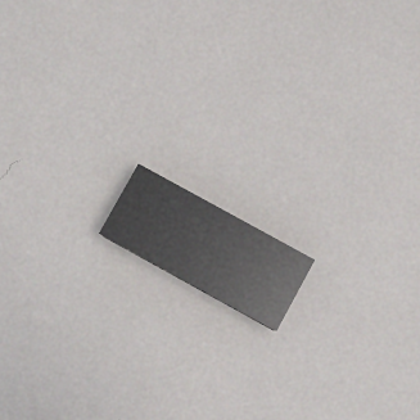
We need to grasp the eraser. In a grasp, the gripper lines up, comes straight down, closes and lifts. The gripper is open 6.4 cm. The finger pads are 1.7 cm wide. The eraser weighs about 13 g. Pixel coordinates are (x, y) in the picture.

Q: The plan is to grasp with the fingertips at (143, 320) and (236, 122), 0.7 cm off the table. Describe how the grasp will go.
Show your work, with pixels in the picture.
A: Way in: clear.
The fingers overlap it by 0.6 cm from their tips.
Width at the pads: 2.3 cm
Once gripped, the pads press on it head-on.
Weight: about 13 g
Center of mass: (206, 248), 0.8 cm horizontally from the middle of where it's gripped
The pads can hold that.
Answer: It's held firmly, and lifts cleanly.
